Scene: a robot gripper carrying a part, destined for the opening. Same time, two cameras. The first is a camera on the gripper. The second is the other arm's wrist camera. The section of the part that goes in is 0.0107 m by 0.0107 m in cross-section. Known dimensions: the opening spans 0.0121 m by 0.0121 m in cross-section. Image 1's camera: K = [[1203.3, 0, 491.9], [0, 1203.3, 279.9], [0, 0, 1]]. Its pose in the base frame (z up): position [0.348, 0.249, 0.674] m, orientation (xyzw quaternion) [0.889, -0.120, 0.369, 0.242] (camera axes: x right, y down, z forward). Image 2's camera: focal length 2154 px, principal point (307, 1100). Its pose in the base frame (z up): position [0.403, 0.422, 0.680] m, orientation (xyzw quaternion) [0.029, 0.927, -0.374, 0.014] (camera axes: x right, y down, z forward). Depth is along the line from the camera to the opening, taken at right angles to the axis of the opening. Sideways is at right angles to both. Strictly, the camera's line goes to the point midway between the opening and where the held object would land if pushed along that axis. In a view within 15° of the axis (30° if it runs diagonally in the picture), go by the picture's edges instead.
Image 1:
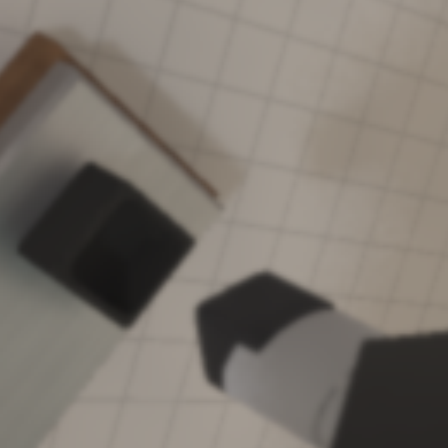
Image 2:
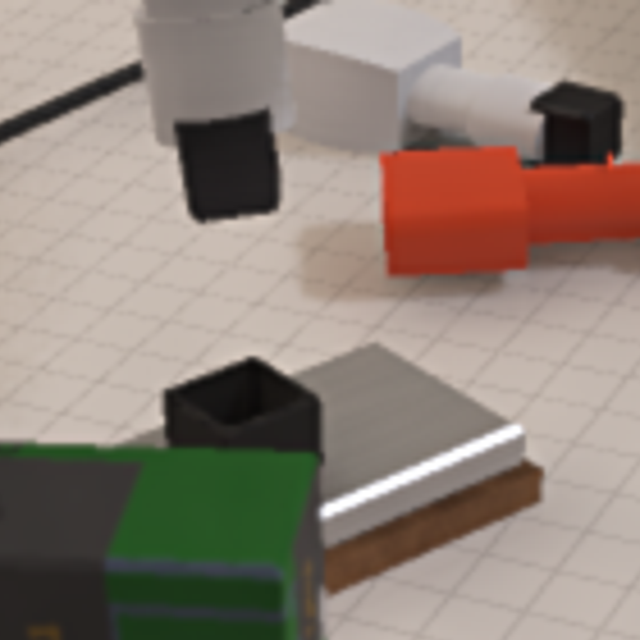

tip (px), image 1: (232, 323)
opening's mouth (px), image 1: (128, 258)
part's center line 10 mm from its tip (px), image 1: (294, 357)
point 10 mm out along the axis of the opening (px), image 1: (172, 286)
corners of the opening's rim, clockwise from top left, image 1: (127, 193), (188, 245), (129, 320), (63, 272)
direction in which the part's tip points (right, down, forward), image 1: [-0.77, -0.34, 0.55]
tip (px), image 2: (236, 201)
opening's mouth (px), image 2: (240, 393)
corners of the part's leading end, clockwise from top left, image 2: (195, 191), (276, 179), (278, 212), (194, 224)
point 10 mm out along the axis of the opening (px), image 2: (234, 315)
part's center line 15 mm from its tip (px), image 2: (215, 64)
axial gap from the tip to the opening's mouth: 24.3 mm
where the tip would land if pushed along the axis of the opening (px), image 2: (250, 399)
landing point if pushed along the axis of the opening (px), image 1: (117, 251)
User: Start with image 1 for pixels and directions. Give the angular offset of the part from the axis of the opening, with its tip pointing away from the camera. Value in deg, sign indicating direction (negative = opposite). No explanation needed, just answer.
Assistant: -4.2
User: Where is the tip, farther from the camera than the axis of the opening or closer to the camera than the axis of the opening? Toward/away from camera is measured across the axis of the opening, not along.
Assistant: closer
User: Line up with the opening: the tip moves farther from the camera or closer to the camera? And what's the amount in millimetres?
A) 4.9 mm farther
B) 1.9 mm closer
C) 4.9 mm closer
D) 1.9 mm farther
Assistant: D
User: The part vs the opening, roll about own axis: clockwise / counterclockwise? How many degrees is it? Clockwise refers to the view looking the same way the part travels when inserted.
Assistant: 33.9° clockwise
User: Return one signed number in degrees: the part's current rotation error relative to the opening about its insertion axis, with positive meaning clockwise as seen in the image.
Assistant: 33.9
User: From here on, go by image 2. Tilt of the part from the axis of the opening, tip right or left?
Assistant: right
